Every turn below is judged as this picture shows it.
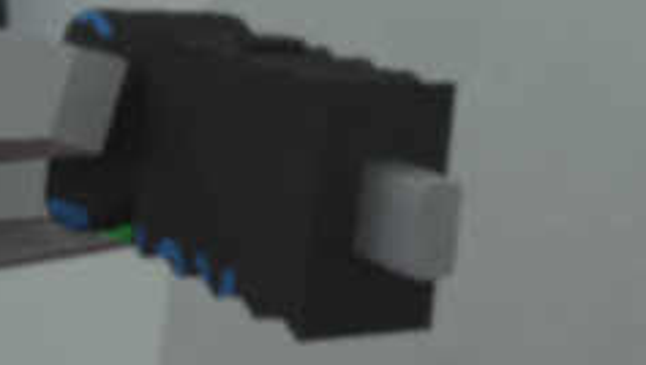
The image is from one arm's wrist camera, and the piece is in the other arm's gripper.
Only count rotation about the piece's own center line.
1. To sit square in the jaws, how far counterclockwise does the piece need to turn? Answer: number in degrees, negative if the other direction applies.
-15
